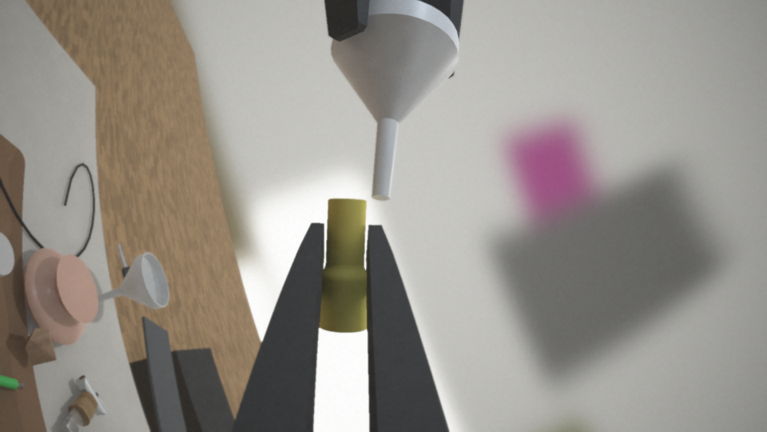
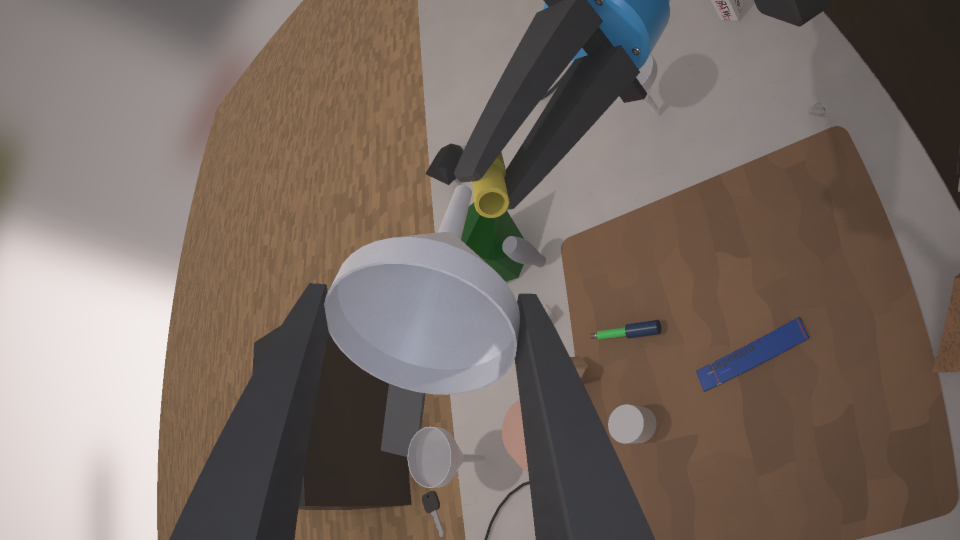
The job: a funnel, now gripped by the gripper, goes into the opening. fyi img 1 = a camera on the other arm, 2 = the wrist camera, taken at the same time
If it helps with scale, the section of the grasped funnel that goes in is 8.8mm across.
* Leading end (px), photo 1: (380, 197)
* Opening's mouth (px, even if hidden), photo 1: (347, 199)
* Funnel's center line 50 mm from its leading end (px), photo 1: (391, 87)
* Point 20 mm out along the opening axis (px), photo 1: (349, 146)
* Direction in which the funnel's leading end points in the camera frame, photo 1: [-0.09, 0.96, -0.27]
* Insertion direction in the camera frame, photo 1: [-0.03, 1.00, -0.06]
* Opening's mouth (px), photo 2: (491, 203)
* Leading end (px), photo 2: (463, 192)
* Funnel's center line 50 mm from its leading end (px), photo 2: (436, 275)
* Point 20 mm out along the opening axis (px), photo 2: (496, 229)
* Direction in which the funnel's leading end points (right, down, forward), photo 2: [0.16, -0.65, 0.74]
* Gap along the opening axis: 2 mm
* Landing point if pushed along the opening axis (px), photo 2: (463, 190)
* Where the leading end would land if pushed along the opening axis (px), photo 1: (380, 202)

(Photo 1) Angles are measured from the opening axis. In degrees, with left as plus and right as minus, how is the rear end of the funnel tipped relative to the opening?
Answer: -4°

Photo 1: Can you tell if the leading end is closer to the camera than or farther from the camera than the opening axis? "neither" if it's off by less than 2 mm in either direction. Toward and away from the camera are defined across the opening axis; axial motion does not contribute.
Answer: Farther

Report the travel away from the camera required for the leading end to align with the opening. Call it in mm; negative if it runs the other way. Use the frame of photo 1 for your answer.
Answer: -5

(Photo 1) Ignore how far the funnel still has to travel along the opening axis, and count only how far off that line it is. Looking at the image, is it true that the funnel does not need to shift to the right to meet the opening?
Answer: Yes

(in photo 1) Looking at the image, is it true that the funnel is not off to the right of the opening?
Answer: No

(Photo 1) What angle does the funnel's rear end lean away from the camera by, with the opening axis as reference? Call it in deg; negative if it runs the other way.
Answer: 12

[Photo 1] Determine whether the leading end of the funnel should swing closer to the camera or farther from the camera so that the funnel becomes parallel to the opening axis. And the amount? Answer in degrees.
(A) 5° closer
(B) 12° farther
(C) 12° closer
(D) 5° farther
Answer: B

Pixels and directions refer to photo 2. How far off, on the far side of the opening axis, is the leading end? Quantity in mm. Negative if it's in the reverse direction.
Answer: -8

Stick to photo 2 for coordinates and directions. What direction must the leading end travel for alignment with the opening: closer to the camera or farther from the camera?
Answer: Farther
